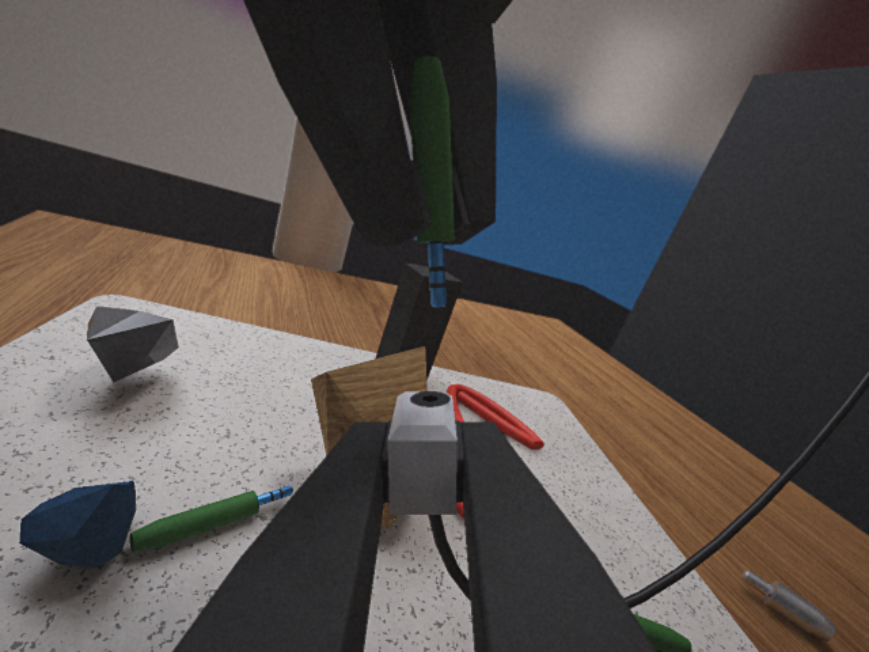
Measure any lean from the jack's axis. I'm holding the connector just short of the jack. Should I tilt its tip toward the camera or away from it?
Away from the camera.

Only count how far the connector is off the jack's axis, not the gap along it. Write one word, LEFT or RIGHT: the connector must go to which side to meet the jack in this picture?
LEFT

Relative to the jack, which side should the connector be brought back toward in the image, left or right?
Left

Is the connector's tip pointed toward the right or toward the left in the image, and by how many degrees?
Toward the right, 3°

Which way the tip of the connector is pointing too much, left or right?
It points too much to the right.
